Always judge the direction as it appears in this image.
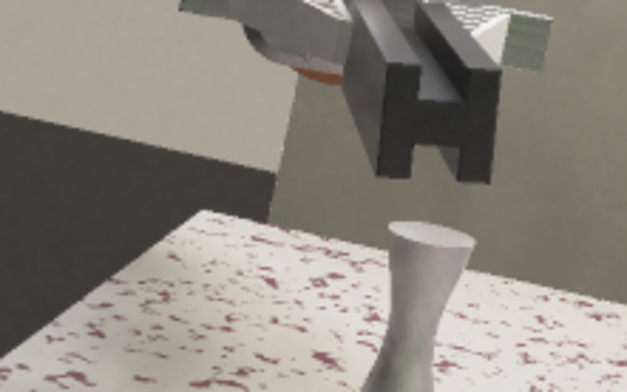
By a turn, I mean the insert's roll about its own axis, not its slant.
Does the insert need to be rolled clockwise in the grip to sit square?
yes
